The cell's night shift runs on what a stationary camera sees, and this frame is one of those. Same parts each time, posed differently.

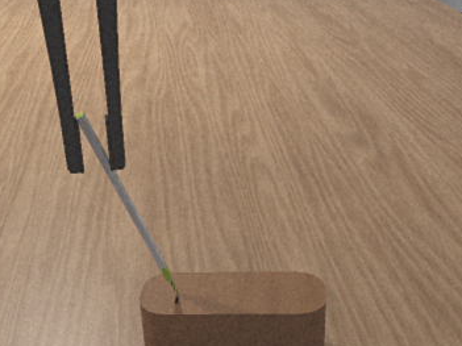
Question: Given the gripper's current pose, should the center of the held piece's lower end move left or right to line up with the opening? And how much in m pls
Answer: left, 0.0005 m
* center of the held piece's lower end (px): (177, 293)
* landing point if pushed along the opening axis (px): (177, 294)
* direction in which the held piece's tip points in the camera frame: [0.37, 0.82, 0.44]

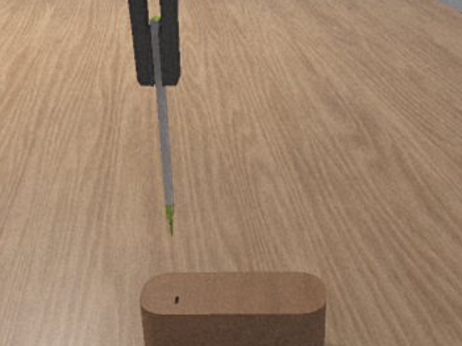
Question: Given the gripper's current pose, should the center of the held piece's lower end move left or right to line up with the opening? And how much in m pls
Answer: 0.0000 m
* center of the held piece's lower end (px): (172, 235)
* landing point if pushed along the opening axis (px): (177, 299)
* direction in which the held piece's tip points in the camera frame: [-0.01, 0.88, 0.48]

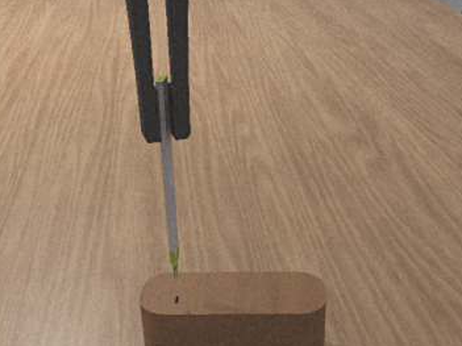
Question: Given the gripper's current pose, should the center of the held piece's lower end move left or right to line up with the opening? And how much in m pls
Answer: left, 0.0003 m
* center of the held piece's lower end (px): (176, 279)
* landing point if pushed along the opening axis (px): (177, 298)
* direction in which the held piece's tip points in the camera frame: [-0.01, 0.88, 0.47]

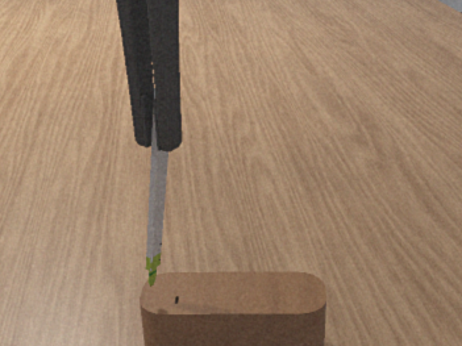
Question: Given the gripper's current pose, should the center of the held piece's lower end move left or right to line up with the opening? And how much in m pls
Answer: right, 0.0082 m
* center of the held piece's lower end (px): (151, 285)
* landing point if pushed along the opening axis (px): (153, 299)
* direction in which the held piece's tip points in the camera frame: [-0.13, 0.88, 0.45]

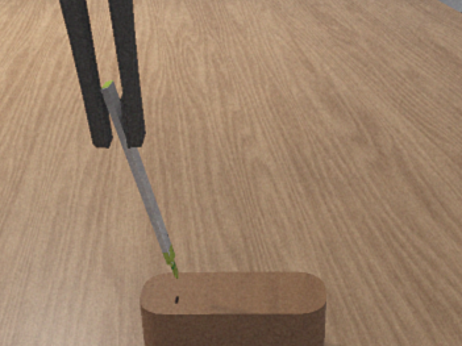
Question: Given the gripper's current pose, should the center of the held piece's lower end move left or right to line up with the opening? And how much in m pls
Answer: left, 0.0009 m
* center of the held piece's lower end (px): (177, 278)
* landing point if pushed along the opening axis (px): (179, 298)
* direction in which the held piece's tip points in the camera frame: [0.22, 0.84, 0.49]

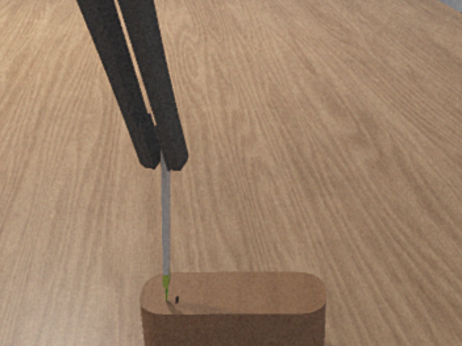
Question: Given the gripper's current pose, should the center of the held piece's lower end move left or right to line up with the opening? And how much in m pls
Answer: right, 0.0035 m
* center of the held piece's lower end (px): (166, 301)
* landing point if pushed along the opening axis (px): (166, 301)
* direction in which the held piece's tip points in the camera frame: [-0.07, 0.88, 0.46]

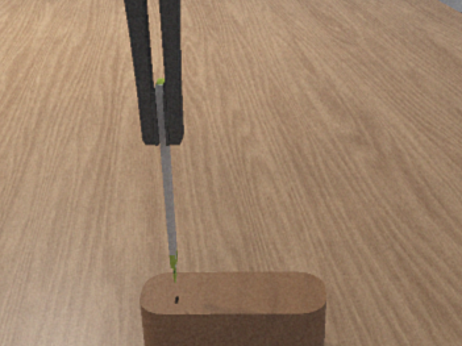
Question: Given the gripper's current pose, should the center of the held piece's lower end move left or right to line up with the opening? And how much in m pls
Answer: 0.0000 m
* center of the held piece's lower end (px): (175, 282)
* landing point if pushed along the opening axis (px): (176, 299)
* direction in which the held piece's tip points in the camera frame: [-0.01, 0.88, 0.48]

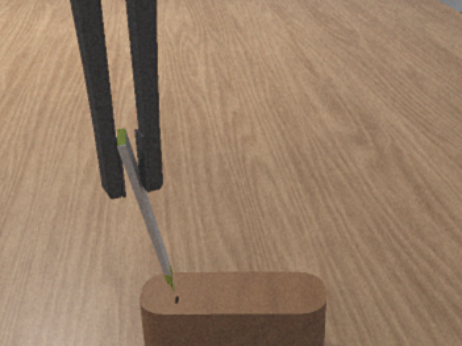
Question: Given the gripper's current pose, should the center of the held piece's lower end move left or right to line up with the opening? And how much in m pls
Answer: right, 0.0007 m
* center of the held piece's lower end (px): (174, 289)
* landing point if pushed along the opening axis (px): (175, 308)
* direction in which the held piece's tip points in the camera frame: [0.08, 0.63, 0.77]
